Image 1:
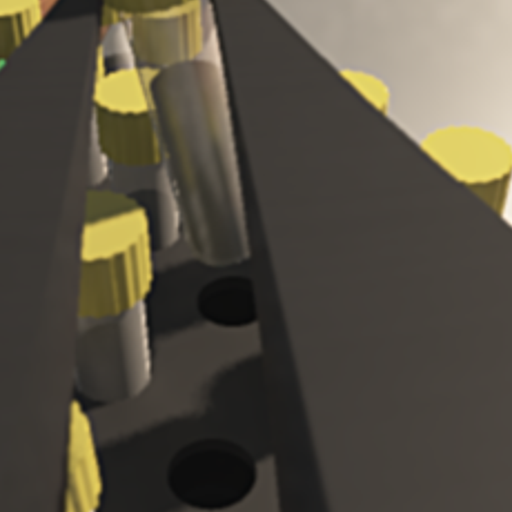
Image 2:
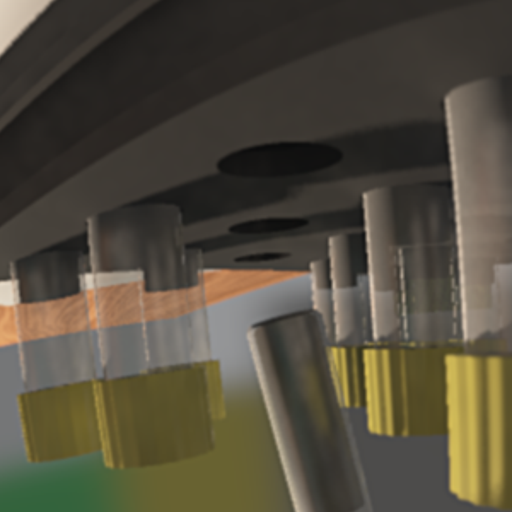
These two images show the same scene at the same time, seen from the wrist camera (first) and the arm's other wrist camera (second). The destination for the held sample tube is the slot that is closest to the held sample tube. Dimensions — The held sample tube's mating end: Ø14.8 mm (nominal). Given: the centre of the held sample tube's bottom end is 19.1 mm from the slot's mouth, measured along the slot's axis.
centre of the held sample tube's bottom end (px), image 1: (226, 242)
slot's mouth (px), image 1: (233, 300)
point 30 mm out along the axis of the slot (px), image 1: (233, 194)
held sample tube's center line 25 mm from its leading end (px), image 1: (201, 146)
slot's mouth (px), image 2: (268, 225)
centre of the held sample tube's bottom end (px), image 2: (283, 318)
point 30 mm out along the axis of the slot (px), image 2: (281, 373)
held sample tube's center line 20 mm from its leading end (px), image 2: (309, 416)
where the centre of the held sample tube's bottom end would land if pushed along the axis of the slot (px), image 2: (275, 223)
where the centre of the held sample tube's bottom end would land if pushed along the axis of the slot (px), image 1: (226, 307)
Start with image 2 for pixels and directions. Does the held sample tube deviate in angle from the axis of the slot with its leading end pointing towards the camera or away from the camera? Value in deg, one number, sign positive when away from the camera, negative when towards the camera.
+3
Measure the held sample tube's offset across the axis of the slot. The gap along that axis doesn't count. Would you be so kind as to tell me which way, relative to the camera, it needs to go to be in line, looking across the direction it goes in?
Away from the camera
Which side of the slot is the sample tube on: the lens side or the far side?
the lens side
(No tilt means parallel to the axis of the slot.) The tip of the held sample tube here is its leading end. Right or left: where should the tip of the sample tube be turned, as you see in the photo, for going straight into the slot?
right
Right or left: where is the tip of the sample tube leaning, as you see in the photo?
left
